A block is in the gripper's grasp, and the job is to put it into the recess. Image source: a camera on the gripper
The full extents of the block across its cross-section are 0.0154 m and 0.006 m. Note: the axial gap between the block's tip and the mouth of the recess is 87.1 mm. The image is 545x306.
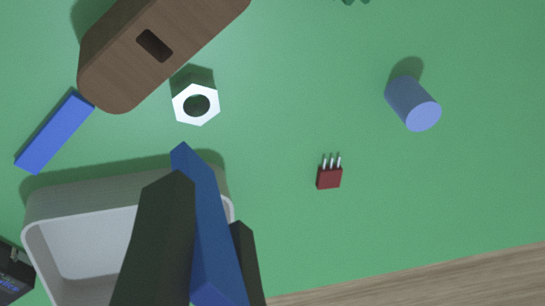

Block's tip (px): (192, 161)
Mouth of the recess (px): (154, 46)
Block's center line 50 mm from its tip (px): (212, 267)
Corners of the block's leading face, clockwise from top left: (169, 151), (183, 139), (214, 171), (200, 182)
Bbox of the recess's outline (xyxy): [133, 27, 174, 64]
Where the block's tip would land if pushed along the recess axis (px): (168, 38)
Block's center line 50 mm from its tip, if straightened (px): (218, 297)
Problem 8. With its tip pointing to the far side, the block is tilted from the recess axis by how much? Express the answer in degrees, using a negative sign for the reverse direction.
12
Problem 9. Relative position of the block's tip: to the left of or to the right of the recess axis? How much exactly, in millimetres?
Right, 6.7 mm
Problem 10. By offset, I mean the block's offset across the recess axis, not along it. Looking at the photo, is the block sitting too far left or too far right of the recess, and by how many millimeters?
Too far right, 6.7 mm
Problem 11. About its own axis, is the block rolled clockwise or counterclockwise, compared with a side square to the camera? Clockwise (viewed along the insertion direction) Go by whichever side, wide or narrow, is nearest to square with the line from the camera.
Counterclockwise
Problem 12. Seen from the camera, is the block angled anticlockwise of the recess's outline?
No
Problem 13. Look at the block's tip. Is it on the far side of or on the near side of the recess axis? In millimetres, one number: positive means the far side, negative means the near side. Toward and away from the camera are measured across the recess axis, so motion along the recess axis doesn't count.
-2.7
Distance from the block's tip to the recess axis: 7.3 mm
